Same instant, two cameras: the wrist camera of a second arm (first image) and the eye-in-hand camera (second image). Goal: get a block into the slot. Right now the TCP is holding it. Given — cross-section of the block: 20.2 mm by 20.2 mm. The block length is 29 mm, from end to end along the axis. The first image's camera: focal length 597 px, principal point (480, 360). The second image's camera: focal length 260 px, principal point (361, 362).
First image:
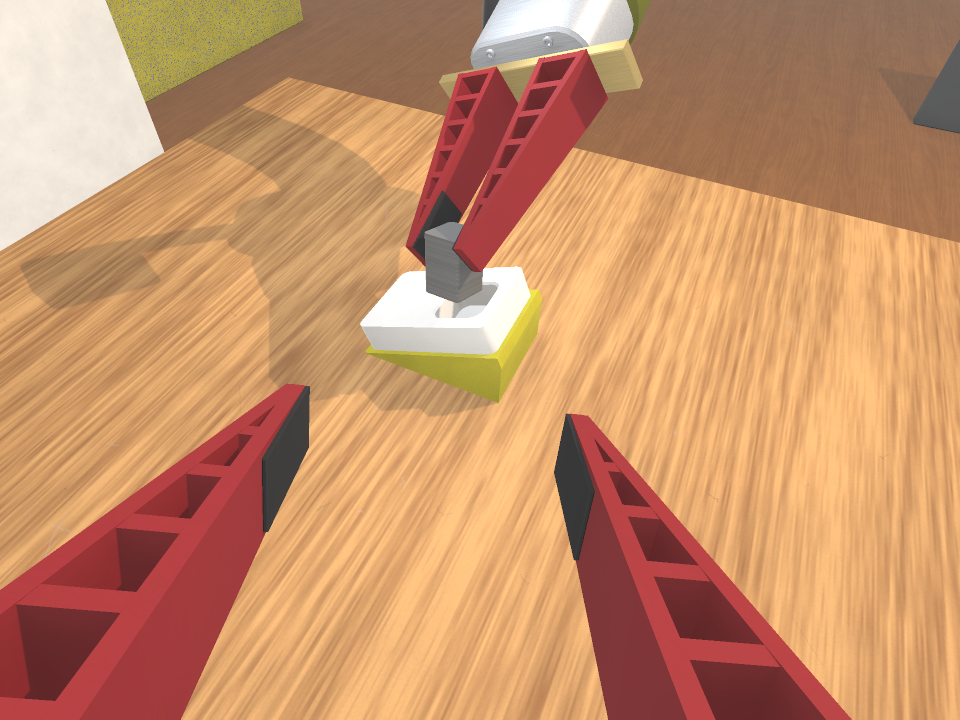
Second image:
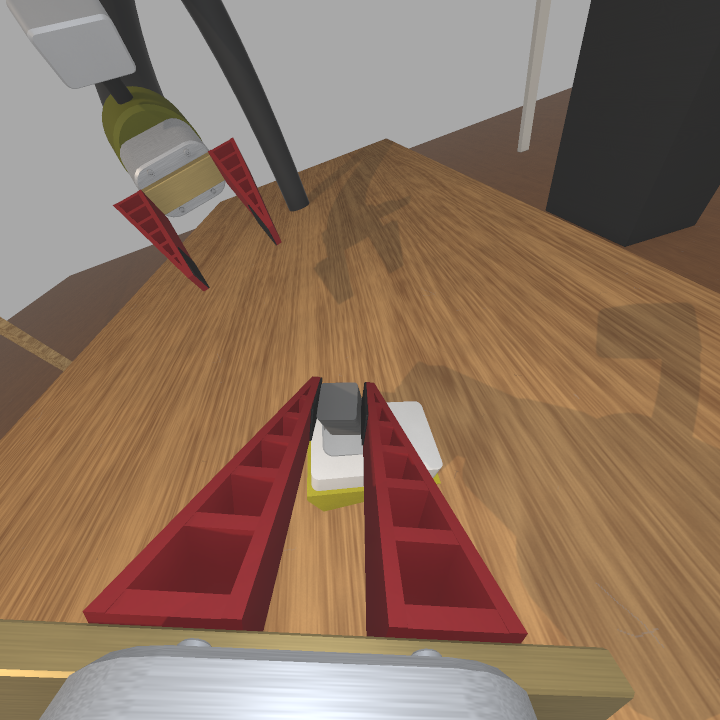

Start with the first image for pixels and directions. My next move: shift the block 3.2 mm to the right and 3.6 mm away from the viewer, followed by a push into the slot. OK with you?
No. Swing the block's back end 21.1 degrees to the left, pivoting on its leading end. Turn it 9.7 degrees anticlockwise, as seen from its back end. Then make that move, and guide it straight in.
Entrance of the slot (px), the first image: (465, 299)
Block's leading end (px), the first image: (454, 290)
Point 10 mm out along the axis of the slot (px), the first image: (458, 282)
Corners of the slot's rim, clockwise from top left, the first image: (454, 283), (500, 282), (477, 316), (430, 316)
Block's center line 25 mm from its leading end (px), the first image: (454, 239)
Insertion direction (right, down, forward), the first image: [0.32, 0.75, 0.58]
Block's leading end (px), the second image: (346, 418)
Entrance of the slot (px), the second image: (346, 432)
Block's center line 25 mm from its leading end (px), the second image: (339, 403)
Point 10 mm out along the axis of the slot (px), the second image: (347, 424)
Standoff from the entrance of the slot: 8.9 mm
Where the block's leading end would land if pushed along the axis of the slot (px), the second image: (345, 426)
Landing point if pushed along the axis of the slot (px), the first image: (460, 305)
